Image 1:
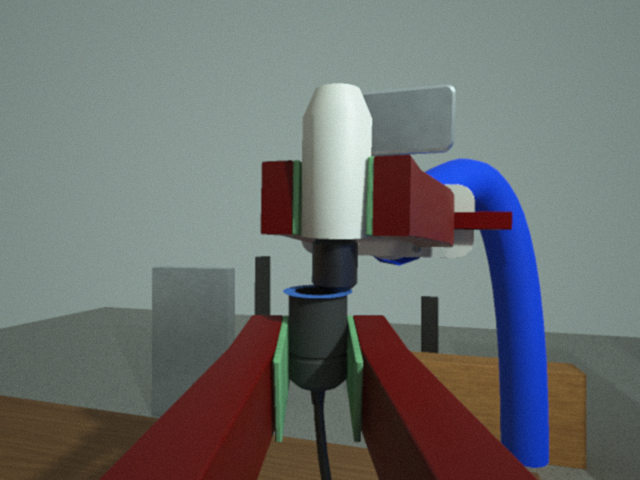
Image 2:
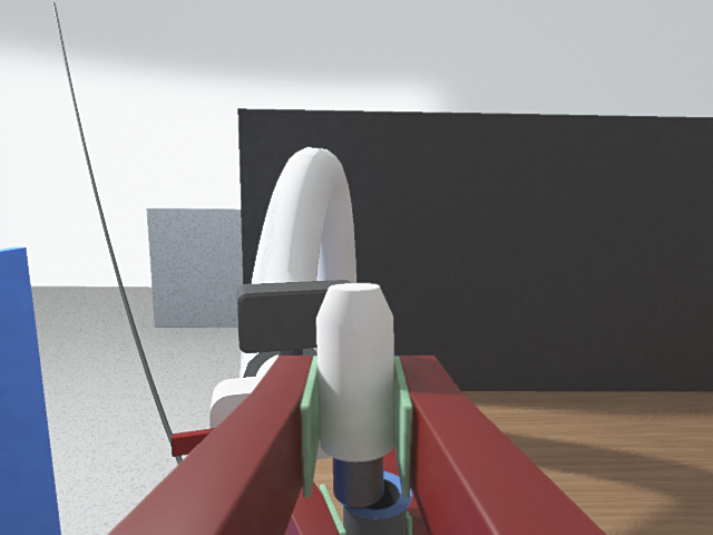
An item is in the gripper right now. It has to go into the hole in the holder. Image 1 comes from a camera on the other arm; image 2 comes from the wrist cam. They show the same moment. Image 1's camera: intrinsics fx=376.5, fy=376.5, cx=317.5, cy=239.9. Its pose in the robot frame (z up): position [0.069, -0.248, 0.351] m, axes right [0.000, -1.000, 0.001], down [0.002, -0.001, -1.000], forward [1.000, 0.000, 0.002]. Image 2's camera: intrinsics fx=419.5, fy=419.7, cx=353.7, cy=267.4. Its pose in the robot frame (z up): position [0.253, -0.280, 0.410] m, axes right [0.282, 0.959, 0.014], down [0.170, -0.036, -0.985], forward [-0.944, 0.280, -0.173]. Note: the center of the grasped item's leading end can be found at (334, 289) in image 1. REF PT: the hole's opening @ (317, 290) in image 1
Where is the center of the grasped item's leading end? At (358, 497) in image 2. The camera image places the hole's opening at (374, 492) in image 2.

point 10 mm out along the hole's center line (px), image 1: (317, 252)
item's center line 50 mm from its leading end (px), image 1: (337, 93)
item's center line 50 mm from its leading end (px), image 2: (354, 289)
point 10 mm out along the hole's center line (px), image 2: (374, 454)
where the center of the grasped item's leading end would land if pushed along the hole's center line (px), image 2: (358, 498)
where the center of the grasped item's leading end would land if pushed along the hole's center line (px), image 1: (334, 290)
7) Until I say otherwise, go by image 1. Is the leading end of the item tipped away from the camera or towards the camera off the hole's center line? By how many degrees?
away, 1.7 deg
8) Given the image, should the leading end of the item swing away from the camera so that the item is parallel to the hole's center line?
no
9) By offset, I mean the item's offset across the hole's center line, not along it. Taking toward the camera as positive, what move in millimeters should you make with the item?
1.1 mm
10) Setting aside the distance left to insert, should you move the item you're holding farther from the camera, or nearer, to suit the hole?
Nearer
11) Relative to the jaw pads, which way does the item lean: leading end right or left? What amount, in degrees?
left, 1.1 deg
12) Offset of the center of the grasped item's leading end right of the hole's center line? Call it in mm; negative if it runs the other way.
4.3
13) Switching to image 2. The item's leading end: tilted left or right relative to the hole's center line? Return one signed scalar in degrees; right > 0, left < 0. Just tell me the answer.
1.1
